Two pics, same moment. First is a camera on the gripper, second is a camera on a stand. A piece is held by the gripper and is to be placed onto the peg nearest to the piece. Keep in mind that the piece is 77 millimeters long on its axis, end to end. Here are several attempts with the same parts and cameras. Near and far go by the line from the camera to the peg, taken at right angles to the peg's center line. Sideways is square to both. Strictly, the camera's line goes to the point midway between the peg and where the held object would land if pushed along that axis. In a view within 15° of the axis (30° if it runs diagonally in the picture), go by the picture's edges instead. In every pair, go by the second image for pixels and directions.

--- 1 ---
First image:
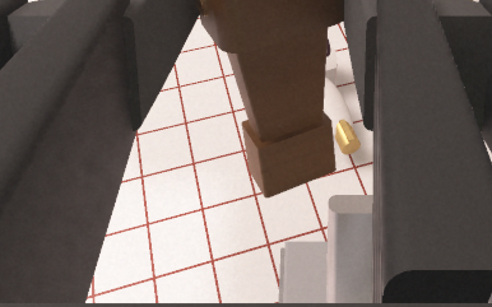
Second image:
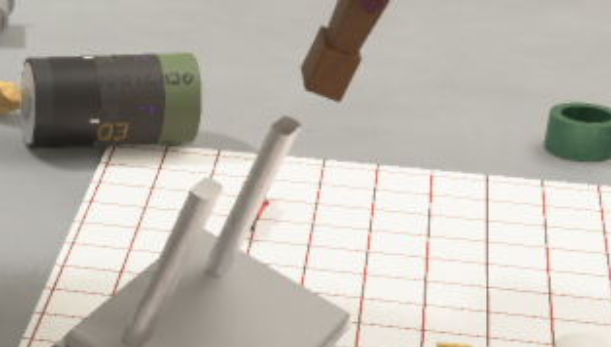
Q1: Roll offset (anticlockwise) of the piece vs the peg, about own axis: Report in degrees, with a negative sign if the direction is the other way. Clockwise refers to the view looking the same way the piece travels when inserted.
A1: +25

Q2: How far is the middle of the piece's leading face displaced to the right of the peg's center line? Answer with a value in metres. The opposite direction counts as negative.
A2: +0.0036

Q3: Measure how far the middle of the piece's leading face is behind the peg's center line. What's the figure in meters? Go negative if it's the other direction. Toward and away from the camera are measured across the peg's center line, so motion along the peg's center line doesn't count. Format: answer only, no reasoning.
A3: +0.0143

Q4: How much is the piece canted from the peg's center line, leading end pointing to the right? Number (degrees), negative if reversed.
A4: 0

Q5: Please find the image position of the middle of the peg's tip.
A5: (286, 125)

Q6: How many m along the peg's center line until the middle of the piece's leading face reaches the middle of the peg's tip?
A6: 0.0091 m

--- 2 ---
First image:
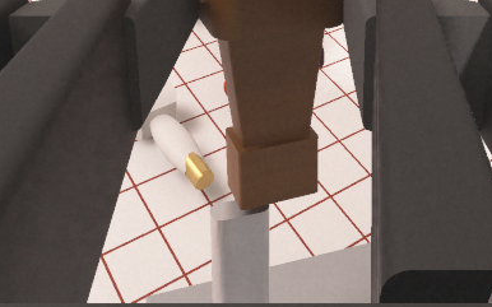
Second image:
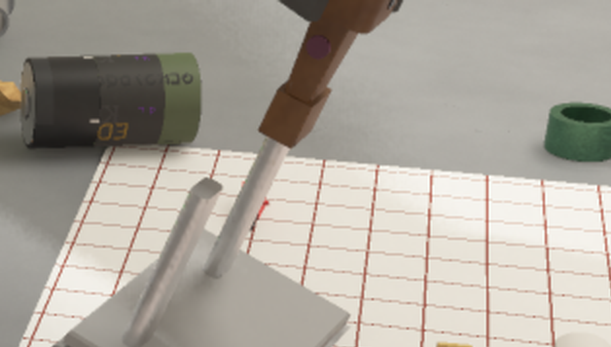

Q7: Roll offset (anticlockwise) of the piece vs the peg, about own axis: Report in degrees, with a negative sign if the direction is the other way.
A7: +2

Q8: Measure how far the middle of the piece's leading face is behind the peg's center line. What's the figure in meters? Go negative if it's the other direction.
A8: -0.0081

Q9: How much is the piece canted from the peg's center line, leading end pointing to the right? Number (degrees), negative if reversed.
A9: 0

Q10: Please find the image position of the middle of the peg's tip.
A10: (286, 125)

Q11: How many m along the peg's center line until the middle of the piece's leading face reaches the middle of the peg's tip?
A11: 0.0019 m

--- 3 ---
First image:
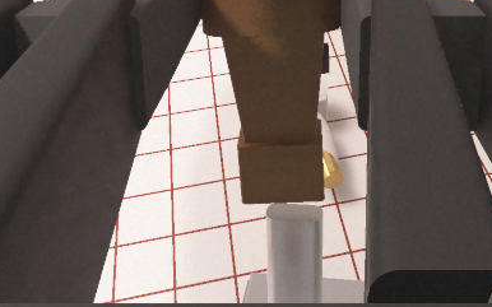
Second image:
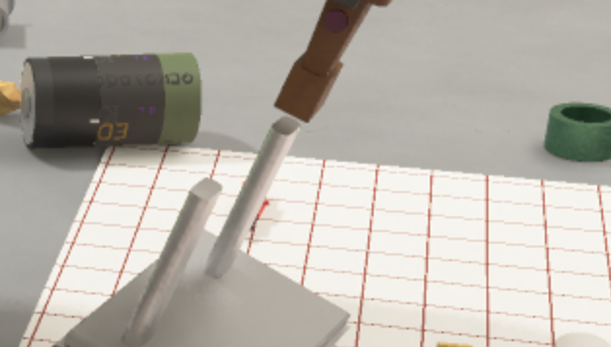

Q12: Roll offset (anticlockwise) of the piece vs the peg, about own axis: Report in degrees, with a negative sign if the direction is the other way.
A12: +6

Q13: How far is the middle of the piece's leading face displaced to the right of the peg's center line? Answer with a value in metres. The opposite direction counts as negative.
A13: +0.0006

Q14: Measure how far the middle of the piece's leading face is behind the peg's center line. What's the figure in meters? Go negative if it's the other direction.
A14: +0.0023

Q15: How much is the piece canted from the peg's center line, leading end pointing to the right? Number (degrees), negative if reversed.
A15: -1

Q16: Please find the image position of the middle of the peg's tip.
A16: (286, 125)

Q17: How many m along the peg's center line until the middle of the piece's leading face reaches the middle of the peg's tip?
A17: 0.0059 m

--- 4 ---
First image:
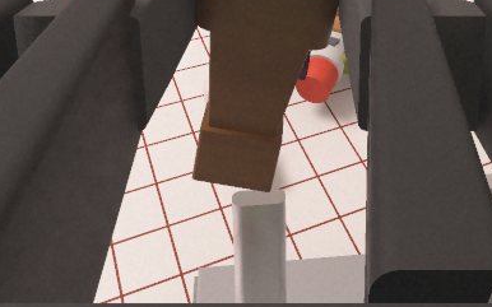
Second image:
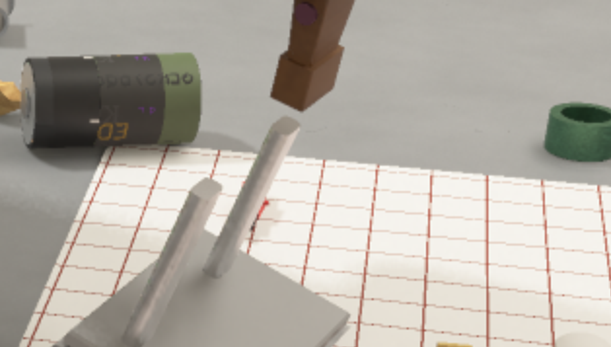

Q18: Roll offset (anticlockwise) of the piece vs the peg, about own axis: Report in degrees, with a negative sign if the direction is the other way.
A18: -7

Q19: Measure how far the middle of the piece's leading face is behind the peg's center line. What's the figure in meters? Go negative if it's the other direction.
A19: +0.0057

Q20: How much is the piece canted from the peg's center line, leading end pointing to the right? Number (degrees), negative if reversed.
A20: +10

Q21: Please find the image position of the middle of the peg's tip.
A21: (286, 125)

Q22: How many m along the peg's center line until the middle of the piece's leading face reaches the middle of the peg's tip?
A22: 0.0084 m

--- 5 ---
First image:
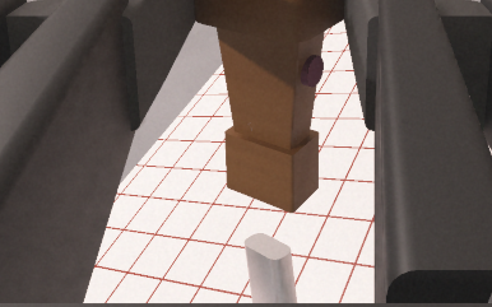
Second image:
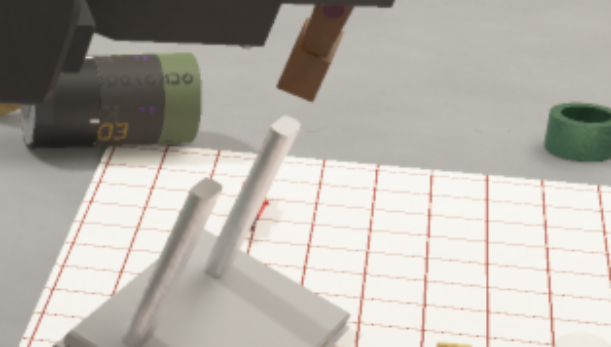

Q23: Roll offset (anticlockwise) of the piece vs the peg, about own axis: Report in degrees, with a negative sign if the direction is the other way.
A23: +13

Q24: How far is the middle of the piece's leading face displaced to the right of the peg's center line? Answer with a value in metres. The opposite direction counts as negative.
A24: -0.0019

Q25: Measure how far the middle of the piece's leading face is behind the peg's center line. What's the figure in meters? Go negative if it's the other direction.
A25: -0.0053

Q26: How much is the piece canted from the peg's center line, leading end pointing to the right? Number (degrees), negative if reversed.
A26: +2

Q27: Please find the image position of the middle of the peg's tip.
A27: (286, 125)

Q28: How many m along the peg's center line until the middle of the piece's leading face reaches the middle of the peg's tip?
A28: 0.0167 m
